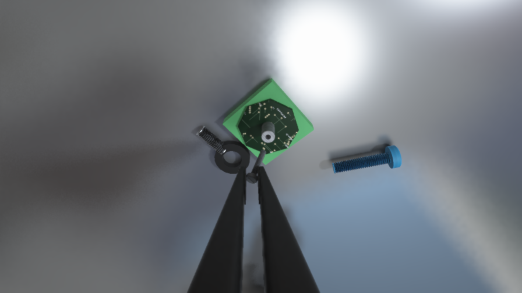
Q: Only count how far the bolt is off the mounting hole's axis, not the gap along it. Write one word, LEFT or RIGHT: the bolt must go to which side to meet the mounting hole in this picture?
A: RIGHT
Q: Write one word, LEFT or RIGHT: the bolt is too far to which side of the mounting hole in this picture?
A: LEFT
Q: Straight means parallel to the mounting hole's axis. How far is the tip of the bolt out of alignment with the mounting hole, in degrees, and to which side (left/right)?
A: 16.5 degrees, right
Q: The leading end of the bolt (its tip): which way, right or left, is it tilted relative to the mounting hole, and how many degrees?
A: Right, 16.5°
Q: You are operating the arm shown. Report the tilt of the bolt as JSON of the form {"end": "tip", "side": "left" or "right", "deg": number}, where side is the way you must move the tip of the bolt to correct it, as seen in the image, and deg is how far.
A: {"end": "tip", "side": "left", "deg": 16.5}
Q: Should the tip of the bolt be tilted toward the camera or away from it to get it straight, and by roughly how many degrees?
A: Away from the camera, 16.9°
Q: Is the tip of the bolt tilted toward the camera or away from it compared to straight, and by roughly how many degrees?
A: Toward the camera, 16.9°
